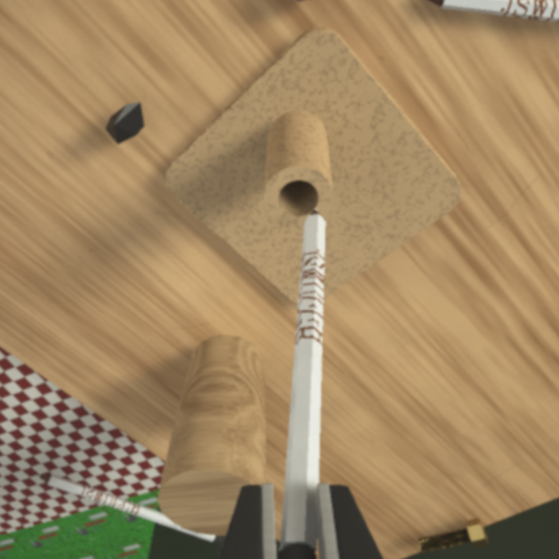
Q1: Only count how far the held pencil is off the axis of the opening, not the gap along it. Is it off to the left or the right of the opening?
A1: right
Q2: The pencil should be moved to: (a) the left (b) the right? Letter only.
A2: a
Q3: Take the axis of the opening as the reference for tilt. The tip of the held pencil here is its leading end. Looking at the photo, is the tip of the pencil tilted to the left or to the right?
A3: To the right.
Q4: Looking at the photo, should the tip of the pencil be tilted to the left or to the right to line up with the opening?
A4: To the left.
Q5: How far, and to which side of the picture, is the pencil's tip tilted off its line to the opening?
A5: 3° to the right
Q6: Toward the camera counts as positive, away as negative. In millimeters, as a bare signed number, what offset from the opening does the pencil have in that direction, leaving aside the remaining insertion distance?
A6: -2.3
